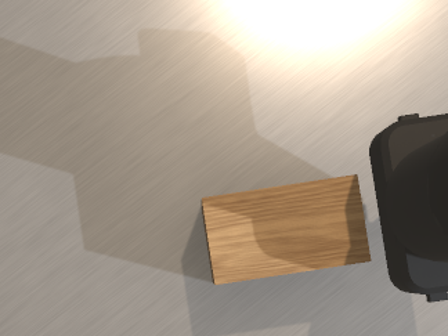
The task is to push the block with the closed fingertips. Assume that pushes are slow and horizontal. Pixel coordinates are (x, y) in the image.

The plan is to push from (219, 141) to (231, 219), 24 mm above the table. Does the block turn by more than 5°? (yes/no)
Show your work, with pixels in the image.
In the image, it goes mostly down.
The center of mass is at (280, 231).
The push's line passes left of the center of mass.
Pushing down, left of the center of mass, turns it counterclockwise.
Answer: yes
